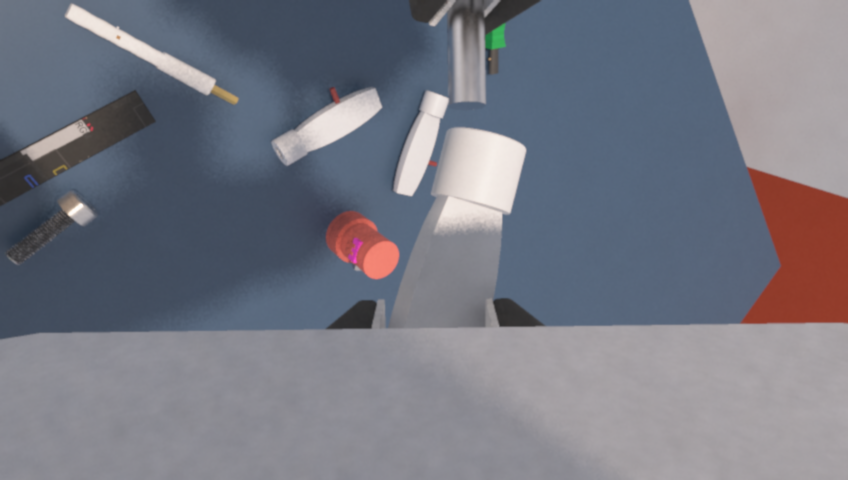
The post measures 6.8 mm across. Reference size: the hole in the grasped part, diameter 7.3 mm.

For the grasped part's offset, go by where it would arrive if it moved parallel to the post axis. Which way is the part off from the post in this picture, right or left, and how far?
Right, 3.4 mm

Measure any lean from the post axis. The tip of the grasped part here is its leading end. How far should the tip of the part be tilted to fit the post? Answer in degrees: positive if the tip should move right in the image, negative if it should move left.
-15°
